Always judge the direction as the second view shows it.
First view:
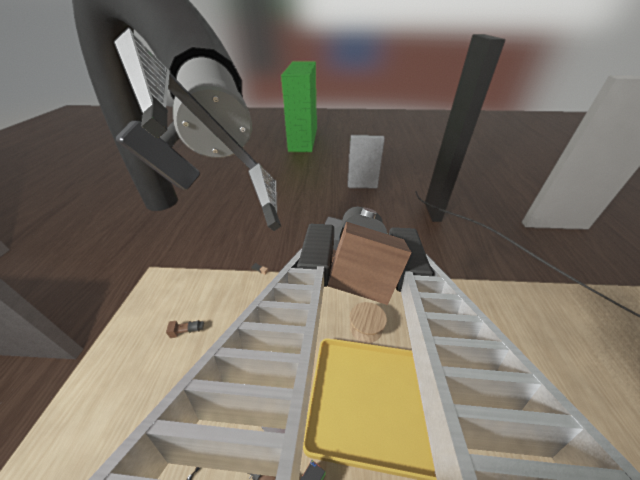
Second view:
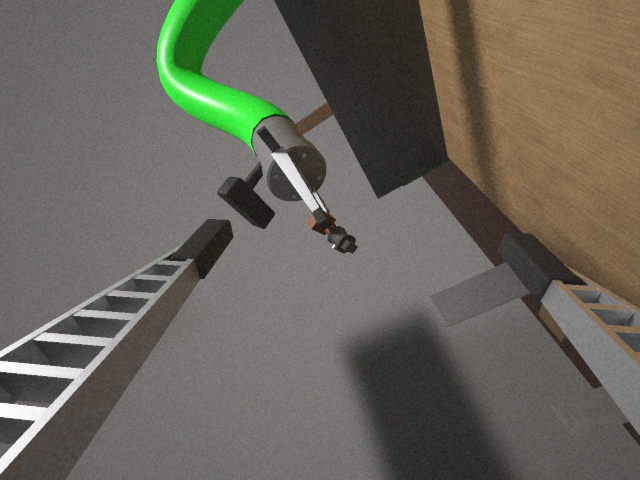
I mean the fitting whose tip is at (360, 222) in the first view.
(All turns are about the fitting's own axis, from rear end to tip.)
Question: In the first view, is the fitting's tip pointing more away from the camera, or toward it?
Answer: away
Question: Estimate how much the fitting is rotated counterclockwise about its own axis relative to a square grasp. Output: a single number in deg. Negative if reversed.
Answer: 15.3
